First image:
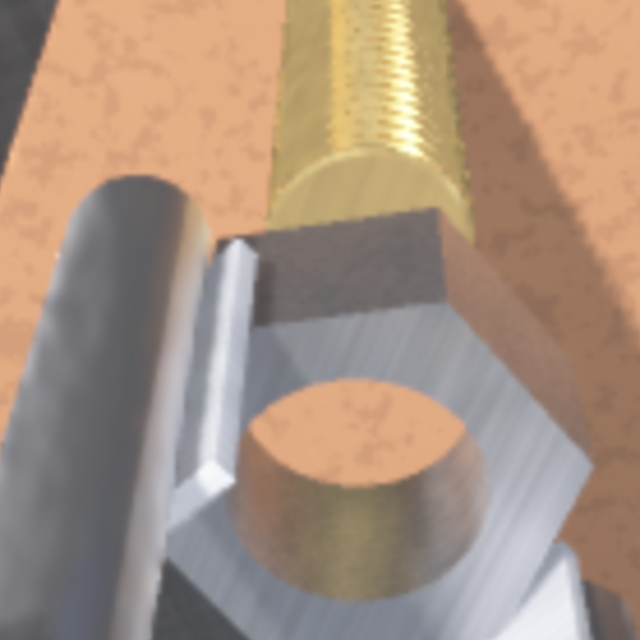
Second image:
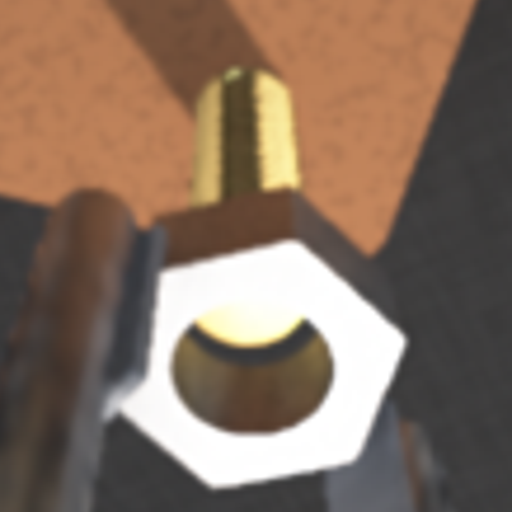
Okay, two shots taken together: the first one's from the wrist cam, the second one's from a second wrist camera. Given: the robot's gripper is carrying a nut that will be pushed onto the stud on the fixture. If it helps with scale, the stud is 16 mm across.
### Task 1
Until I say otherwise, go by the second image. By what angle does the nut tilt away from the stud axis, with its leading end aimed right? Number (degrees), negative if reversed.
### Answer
0
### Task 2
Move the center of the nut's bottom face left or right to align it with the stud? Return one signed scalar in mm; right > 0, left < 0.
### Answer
-0.5
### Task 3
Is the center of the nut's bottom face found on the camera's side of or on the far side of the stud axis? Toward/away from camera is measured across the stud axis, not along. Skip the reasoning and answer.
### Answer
Camera's side
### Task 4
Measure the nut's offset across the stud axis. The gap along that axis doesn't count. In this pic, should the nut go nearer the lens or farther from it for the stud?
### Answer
Farther
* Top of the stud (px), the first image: [369, 245]
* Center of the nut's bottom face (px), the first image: [356, 384]
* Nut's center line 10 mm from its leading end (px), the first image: [356, 463]
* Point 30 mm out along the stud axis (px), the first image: [373, 468]
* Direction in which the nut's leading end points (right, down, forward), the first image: [0.08, -0.48, 0.88]
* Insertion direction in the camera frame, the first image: [0.08, -0.48, 0.88]
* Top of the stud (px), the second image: [246, 290]
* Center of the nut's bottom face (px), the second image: [251, 301]
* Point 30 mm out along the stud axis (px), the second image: [247, 443]
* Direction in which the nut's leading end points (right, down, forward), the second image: [0.08, -0.48, 0.88]
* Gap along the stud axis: 11.5 mm
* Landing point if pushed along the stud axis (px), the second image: [250, 252]
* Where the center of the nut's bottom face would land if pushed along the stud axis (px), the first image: [356, 306]
